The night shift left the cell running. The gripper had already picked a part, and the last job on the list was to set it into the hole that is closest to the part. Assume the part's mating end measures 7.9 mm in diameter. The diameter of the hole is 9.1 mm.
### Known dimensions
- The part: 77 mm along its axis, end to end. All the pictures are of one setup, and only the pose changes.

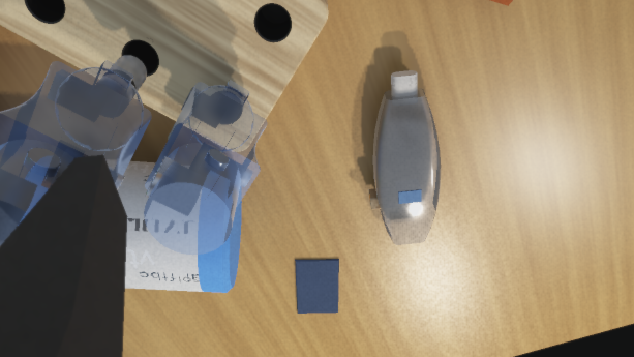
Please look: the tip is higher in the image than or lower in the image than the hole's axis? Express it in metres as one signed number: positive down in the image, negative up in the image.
0.000

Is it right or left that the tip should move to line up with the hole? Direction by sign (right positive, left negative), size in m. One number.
0.000

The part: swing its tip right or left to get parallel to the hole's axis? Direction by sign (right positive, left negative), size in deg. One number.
0
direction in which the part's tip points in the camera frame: [-0.04, -0.60, 0.80]

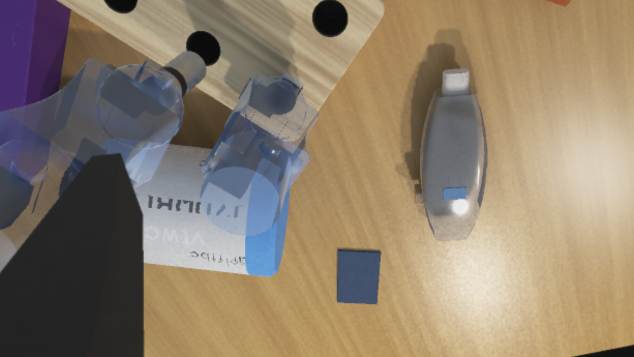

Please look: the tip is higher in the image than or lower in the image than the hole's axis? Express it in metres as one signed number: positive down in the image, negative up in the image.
-0.002

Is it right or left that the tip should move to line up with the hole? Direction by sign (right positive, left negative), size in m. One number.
-0.003

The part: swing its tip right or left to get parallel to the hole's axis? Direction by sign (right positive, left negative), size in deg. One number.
-9
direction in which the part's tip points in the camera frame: [0.22, -0.60, 0.77]

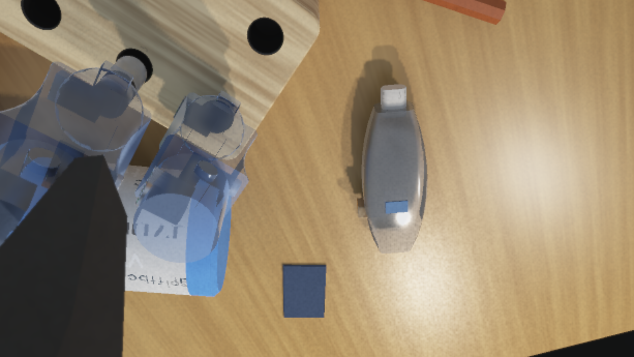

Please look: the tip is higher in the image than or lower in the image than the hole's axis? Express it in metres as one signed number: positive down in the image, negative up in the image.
-0.002

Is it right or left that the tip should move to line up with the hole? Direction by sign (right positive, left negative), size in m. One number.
-0.003

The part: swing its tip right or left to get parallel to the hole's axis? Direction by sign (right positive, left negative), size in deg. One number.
0
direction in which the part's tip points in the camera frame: [-0.05, -0.59, 0.80]

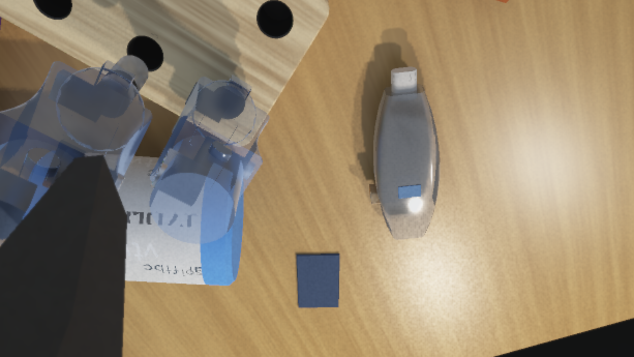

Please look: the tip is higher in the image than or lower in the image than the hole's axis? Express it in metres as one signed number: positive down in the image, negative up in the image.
0.000

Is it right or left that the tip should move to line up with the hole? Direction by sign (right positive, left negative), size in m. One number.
0.000

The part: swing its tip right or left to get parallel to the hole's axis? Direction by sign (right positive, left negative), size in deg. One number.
0
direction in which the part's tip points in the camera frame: [-0.04, -0.60, 0.80]

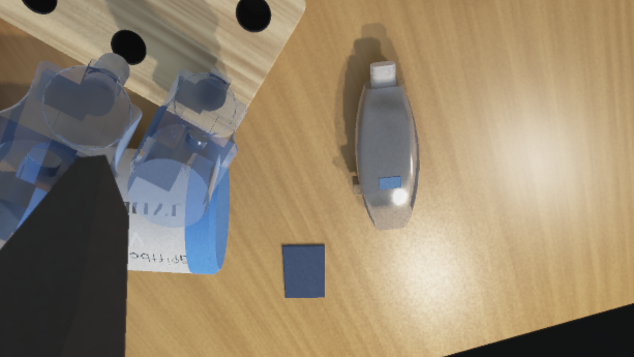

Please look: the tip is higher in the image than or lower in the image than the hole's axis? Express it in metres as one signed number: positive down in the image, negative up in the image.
-0.001

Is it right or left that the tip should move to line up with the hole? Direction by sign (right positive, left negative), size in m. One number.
-0.002

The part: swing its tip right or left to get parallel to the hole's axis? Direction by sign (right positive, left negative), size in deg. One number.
4
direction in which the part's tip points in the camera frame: [-0.11, -0.60, 0.79]

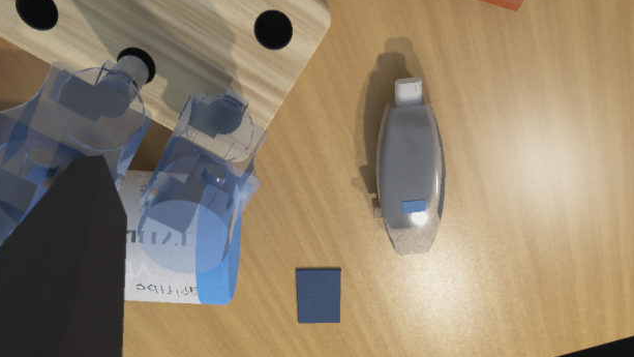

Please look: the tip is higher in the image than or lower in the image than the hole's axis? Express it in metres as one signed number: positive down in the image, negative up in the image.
0.000

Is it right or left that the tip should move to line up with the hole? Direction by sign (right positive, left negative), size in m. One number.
0.000

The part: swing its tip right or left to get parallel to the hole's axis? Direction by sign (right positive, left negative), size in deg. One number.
0
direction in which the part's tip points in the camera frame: [-0.04, -0.60, 0.80]

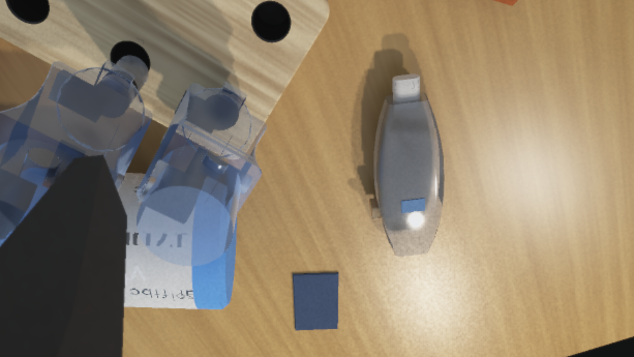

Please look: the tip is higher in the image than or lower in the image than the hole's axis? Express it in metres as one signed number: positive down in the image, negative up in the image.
0.002

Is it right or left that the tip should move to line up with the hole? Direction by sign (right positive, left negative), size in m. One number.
0.000

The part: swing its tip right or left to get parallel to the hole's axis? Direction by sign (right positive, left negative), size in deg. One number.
-2
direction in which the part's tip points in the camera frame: [-0.04, -0.60, 0.80]

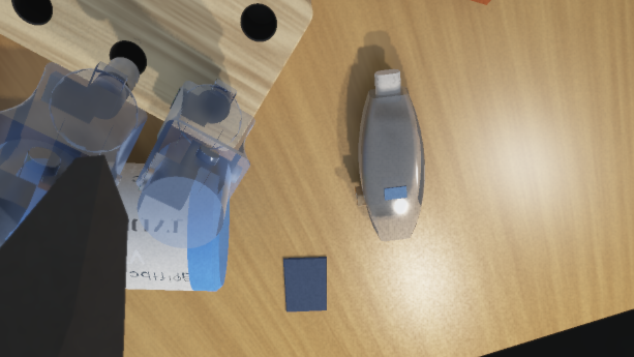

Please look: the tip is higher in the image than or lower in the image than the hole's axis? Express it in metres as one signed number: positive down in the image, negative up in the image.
0.000

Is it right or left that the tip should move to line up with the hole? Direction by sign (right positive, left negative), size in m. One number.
-0.002

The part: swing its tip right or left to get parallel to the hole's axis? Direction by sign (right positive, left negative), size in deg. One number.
0
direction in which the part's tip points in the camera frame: [-0.07, -0.59, 0.80]
